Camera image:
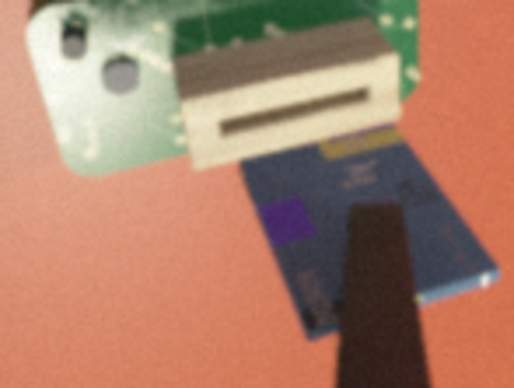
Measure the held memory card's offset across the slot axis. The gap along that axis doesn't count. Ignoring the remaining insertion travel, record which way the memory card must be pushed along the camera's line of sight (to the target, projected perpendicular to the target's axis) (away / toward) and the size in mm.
Away, 1.4 mm
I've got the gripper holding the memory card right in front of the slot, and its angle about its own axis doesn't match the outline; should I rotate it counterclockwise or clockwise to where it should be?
Rotate it 3° counterclockwise.
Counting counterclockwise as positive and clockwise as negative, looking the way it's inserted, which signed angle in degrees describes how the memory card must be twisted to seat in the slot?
3°
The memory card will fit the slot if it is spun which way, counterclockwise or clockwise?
counterclockwise
